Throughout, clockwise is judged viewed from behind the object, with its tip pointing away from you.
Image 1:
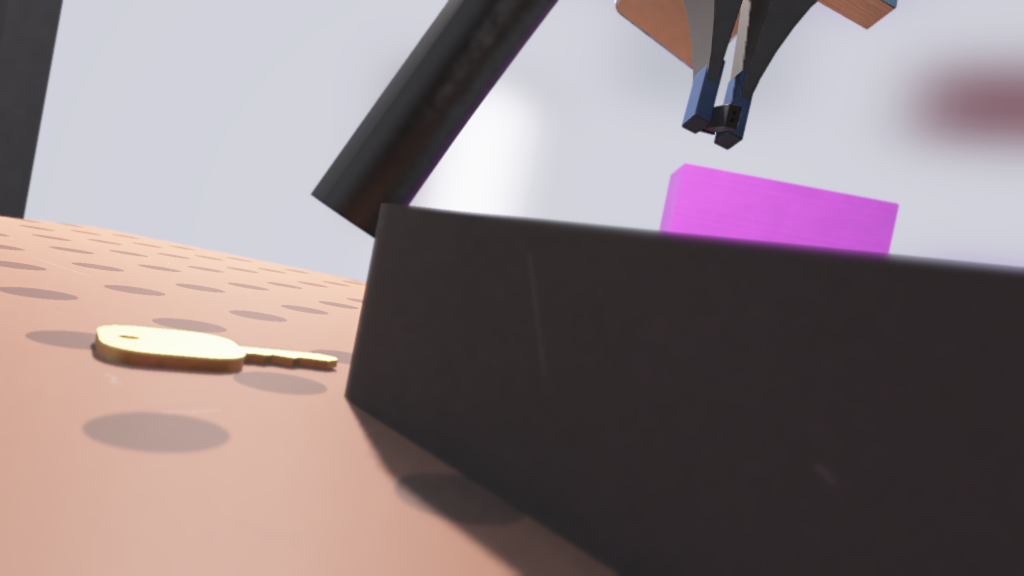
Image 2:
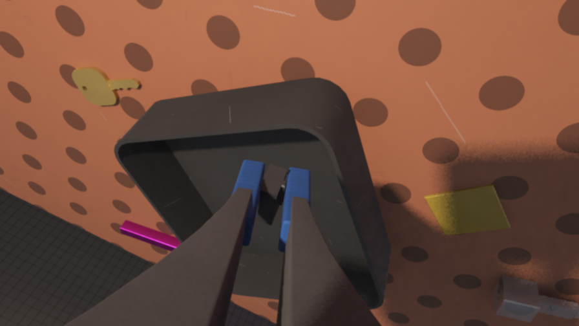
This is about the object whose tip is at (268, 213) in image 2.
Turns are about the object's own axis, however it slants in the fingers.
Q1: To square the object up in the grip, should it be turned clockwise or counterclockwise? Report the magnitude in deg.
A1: 12° counterclockwise
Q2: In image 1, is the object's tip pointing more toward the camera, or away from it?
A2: Toward
